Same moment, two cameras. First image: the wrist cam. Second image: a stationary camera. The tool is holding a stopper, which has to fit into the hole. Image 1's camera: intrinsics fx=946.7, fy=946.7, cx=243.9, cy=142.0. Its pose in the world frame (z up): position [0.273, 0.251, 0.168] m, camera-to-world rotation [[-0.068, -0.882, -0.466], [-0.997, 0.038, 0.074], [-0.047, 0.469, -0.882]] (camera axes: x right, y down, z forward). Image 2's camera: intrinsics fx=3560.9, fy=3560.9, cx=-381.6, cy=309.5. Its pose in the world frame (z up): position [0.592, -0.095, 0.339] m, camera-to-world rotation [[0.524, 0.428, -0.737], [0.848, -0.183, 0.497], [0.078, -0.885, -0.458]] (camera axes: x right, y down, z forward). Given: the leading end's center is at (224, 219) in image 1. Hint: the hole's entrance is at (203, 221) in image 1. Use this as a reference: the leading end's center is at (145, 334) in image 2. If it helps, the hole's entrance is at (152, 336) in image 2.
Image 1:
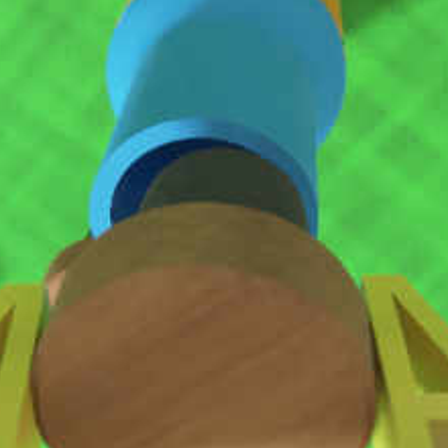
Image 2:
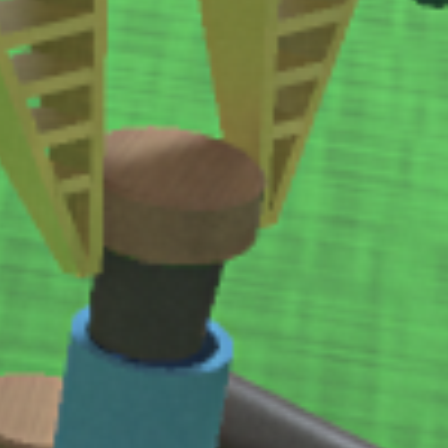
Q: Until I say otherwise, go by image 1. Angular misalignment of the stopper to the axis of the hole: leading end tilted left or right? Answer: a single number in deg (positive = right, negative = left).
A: 0
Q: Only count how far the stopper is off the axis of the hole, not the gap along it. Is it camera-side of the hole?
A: Yes.
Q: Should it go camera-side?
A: No.
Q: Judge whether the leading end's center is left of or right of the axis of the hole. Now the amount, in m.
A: Right, 0.0022 m
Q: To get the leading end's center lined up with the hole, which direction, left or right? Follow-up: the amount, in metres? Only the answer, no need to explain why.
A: Left, 0.0022 m
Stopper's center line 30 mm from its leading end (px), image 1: (201, 412)
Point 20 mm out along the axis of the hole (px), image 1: (186, 334)
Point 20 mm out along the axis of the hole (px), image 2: (170, 225)
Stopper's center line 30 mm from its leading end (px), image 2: (172, 166)
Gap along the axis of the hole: 0.0015 m
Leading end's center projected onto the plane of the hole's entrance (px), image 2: (144, 342)
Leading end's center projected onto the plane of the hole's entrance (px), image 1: (224, 212)
